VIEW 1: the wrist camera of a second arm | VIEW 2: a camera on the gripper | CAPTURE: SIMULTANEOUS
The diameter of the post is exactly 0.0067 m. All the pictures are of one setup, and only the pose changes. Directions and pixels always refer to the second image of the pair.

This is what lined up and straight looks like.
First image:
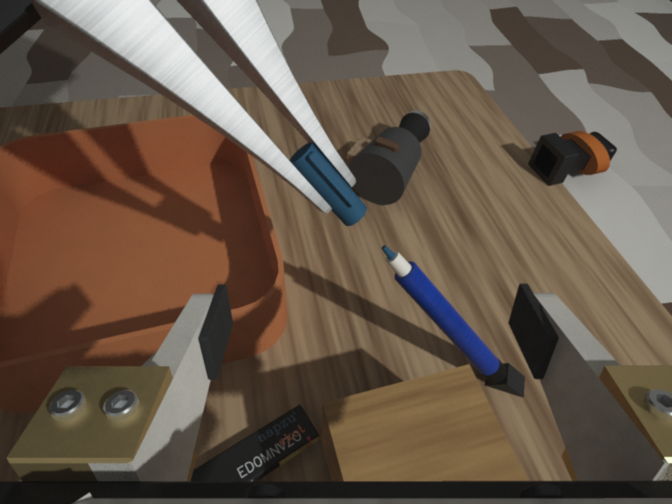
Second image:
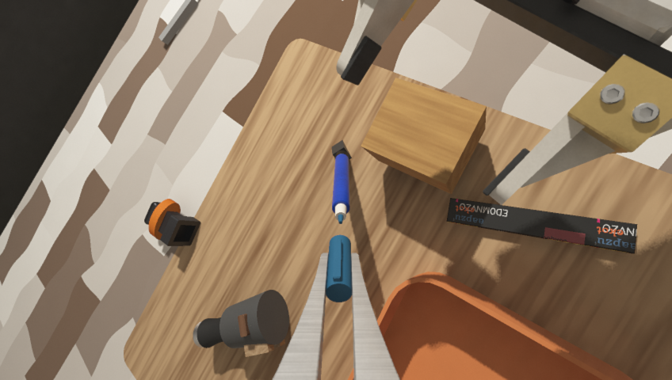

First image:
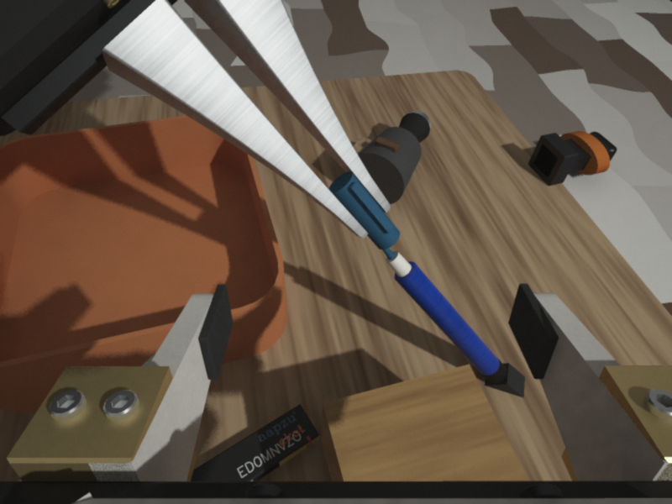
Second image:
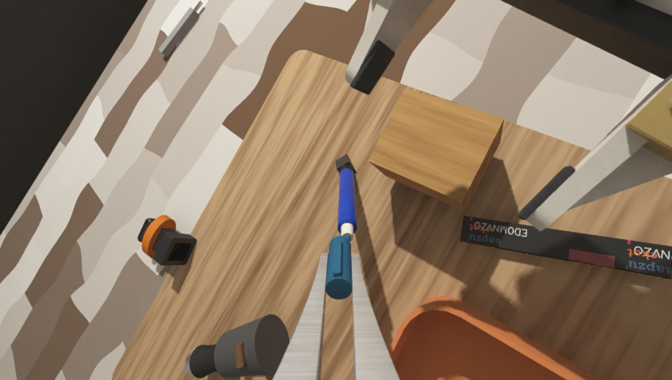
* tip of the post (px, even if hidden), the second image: (347,244)

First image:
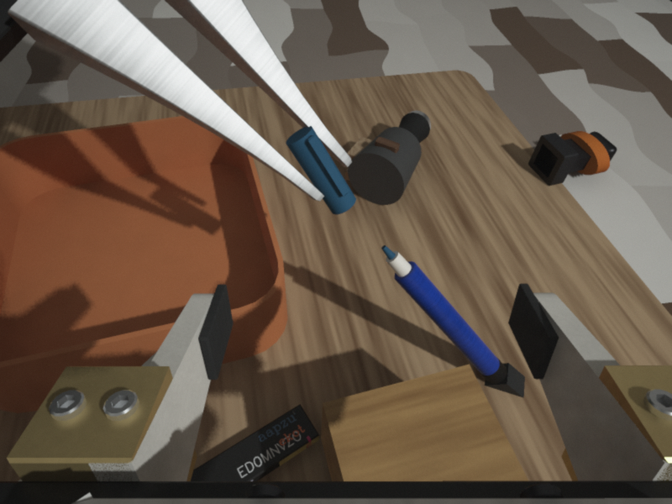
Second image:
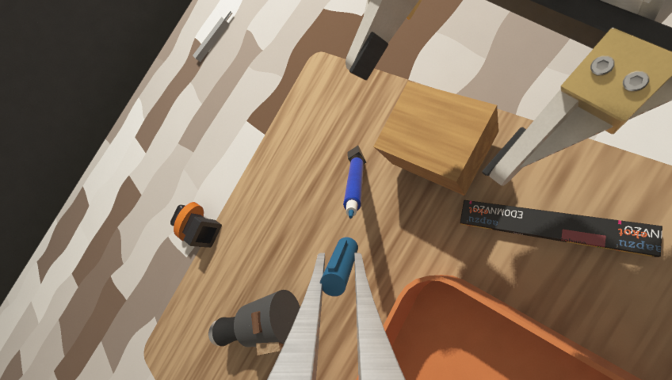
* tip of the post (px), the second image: (350,217)

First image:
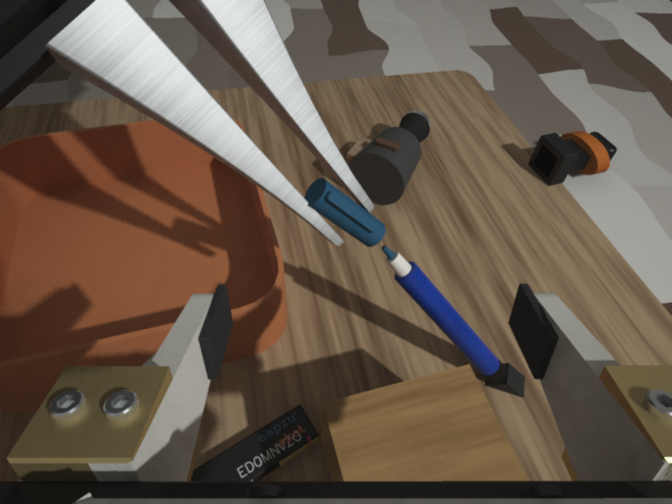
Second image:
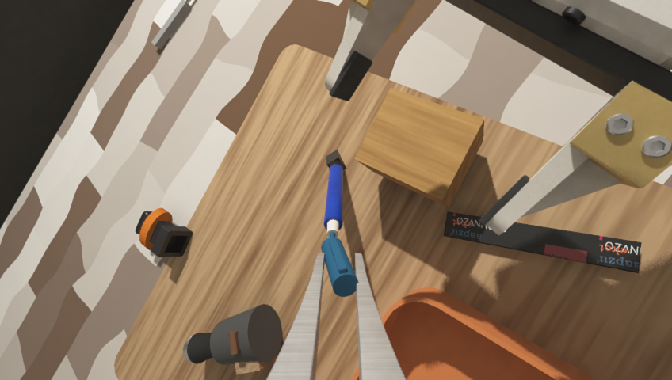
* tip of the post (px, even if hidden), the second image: (332,240)

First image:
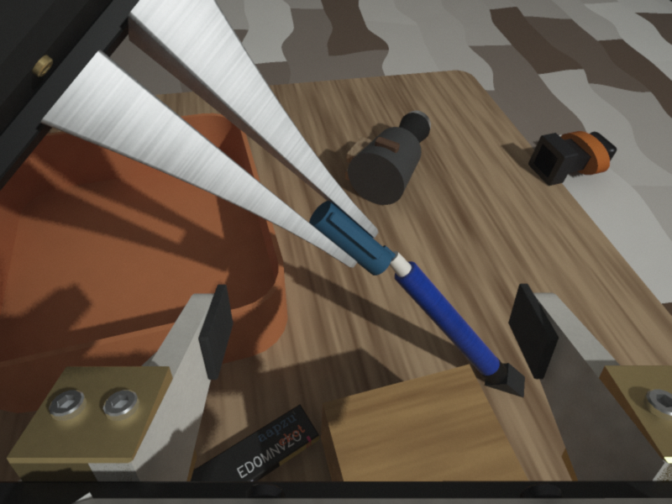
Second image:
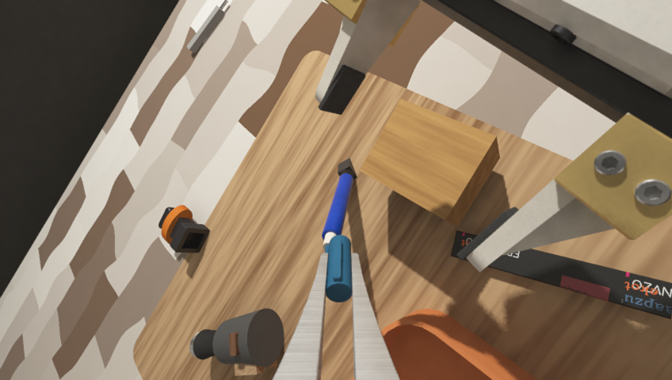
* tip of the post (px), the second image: (326,254)
